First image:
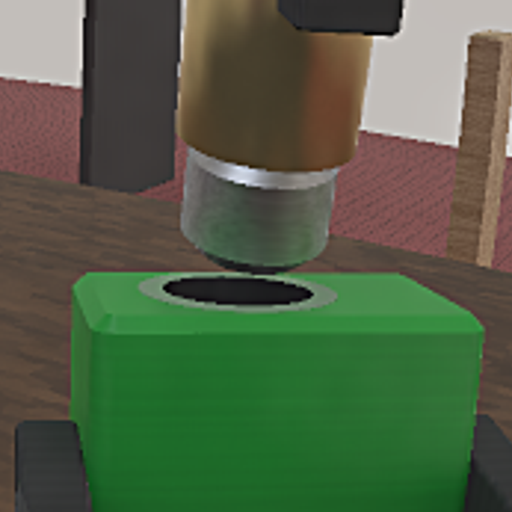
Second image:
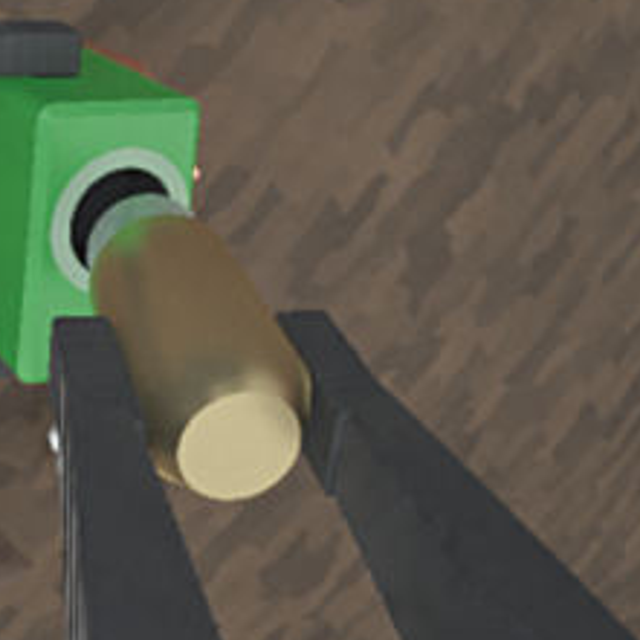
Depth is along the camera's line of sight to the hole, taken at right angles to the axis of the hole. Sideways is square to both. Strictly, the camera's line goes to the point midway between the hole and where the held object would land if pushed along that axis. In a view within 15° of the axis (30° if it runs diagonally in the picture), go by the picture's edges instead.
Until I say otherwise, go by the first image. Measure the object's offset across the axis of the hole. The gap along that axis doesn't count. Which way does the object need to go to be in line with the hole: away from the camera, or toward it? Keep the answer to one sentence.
It needs to go toward the camera.

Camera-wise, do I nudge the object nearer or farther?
nearer

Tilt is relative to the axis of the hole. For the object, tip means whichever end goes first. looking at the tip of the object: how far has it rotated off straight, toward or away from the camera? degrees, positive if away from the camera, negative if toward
+17°

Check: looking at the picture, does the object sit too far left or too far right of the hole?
Too far right

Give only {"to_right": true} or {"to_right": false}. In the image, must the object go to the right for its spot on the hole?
{"to_right": false}

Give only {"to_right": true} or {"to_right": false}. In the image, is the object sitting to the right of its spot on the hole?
{"to_right": true}

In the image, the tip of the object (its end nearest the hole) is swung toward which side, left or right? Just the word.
left

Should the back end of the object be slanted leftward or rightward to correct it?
It should be slanted leftward.

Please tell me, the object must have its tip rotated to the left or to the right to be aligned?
To the right.
